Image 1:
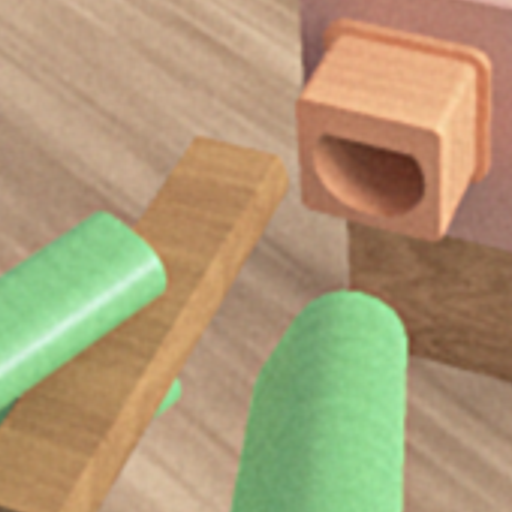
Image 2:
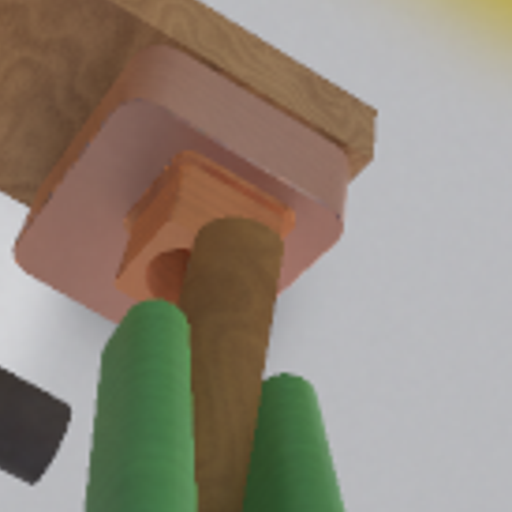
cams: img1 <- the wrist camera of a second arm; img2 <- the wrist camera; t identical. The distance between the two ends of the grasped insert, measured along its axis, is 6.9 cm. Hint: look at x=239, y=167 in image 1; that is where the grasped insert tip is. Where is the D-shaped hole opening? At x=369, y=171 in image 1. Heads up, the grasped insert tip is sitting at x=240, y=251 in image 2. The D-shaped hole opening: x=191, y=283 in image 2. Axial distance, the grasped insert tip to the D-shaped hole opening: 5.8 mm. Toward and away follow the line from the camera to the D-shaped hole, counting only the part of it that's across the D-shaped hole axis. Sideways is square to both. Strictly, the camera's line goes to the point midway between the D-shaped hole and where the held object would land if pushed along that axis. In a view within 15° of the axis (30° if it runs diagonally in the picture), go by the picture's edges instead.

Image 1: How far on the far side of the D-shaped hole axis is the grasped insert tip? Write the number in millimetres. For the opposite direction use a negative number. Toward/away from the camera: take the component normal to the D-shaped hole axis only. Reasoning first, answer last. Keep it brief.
Image 1: tip at x=239, y=167, D-shaped hole at x=369, y=171
Image 2: tip at x=240, y=251, D-shaped hole at x=191, y=283
Let g be the gap along the axis, d the offset away from image 1's camera, and s the offset to the right in image 1
s ≈ -17.4 mm
In image 1 it looks 9.1 mm out along the axis: 0.74 g + 0.67 d + 0.03 s = 9.1
In image 2 it looks -7.4 mm out along the axis: 0.75 g - 0.47 d + 0.46 s = -7.4
Solving: g = 5.8 mm, d = 8.0 mm
=> 8.0
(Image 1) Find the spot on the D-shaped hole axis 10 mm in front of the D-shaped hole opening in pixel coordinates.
x=344, y=215
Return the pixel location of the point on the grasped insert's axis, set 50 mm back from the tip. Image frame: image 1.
x=82, y=414
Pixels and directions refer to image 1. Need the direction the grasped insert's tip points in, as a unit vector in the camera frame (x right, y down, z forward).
[0.35, -0.56, 0.75]
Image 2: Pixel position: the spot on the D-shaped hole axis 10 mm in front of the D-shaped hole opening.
x=181, y=325
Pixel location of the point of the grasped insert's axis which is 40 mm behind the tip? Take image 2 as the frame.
x=198, y=455
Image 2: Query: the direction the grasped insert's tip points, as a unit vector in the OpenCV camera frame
[0.23, -0.58, 0.78]
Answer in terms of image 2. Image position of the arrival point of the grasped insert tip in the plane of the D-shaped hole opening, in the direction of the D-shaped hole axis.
x=245, y=228
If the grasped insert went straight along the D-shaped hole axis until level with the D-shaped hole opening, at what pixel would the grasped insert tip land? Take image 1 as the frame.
x=254, y=143
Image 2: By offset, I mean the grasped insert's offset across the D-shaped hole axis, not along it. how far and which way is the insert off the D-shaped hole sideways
7.2 mm right
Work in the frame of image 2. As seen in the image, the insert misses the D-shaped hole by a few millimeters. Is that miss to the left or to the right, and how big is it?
To the right, 7.2 mm
